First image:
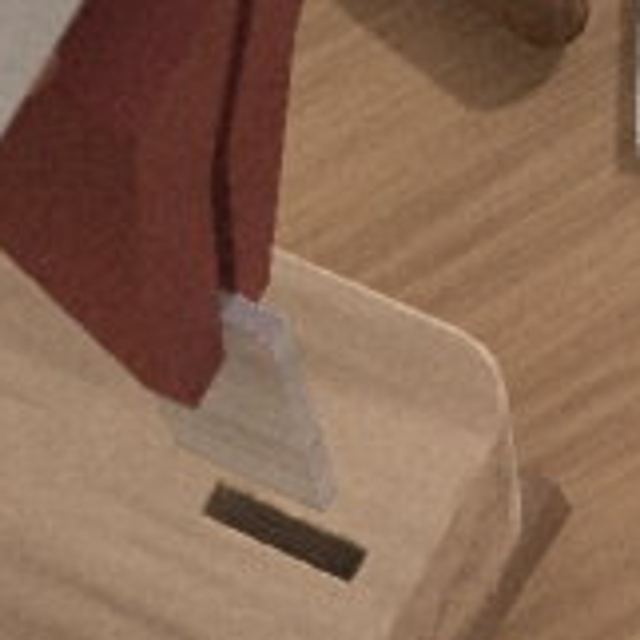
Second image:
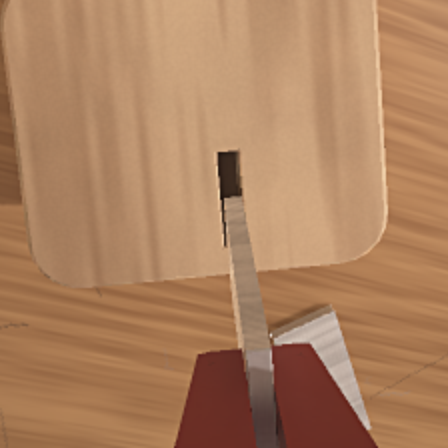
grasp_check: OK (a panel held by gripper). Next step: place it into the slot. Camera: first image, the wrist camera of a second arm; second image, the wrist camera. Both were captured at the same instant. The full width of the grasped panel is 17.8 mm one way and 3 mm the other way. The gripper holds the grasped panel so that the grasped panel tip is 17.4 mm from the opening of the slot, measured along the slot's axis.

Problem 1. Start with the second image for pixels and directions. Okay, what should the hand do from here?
It's lined up and straight, so push it straight in.

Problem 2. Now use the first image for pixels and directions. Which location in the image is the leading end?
[256, 468]

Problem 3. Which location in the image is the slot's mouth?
[283, 531]

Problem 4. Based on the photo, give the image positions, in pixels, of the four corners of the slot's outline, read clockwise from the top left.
[217, 480], [367, 550], [349, 583], [199, 512]

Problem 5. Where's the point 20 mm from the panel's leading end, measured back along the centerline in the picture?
[225, 382]

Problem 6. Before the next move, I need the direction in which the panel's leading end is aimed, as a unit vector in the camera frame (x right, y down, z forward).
[0.11, 0.22, 0.97]

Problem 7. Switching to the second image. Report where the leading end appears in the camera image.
[236, 246]

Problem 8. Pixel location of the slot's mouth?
[231, 199]

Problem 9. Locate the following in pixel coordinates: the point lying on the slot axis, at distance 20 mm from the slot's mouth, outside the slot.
[240, 255]

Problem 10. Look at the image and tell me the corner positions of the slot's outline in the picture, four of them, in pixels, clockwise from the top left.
[216, 153], [238, 151], [246, 244], [224, 246]

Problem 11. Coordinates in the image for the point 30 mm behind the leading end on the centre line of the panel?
[256, 371]

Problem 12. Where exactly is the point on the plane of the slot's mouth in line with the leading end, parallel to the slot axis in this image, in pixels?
[229, 199]

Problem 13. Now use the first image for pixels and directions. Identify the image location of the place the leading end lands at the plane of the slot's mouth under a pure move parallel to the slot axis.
[280, 534]
